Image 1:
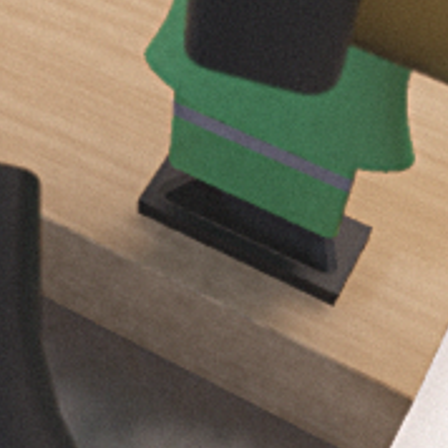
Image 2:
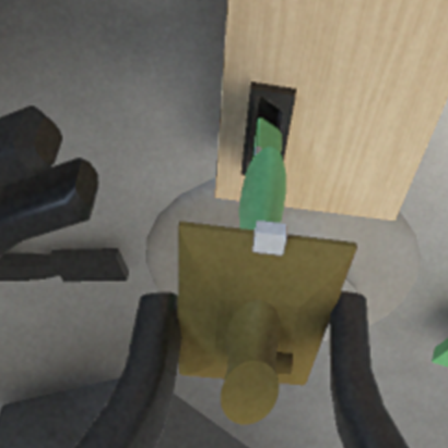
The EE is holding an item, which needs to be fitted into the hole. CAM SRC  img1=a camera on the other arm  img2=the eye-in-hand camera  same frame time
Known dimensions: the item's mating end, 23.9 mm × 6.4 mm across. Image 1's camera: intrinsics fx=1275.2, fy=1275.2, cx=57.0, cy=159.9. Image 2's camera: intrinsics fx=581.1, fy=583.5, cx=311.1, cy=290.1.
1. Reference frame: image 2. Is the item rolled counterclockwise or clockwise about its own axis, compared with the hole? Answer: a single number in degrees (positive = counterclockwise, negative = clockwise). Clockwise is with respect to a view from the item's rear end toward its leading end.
0

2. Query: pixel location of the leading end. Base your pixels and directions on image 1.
(259, 185)

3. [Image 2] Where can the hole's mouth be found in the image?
(266, 138)

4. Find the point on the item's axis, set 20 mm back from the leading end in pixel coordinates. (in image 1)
(277, 90)

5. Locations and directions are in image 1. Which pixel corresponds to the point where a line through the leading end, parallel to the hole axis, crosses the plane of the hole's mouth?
(253, 212)

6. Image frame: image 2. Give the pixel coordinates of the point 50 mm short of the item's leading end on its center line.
(254, 311)

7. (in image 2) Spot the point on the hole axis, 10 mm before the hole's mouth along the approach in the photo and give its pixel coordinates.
(264, 163)

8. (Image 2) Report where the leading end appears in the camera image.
(265, 154)

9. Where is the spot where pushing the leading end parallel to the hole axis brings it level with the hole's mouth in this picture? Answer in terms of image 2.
(266, 138)

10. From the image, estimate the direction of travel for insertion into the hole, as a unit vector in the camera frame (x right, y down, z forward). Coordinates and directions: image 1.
[0.02, 0.57, 0.82]

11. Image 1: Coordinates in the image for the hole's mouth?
(254, 213)

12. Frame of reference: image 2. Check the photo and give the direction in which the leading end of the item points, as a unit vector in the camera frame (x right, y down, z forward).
[0.00, -0.81, 0.59]

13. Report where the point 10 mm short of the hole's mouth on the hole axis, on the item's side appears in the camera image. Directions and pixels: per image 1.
(262, 171)

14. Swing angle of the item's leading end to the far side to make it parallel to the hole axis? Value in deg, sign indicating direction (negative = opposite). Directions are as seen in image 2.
0

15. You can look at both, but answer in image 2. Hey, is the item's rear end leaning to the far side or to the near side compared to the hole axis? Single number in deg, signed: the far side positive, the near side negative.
0
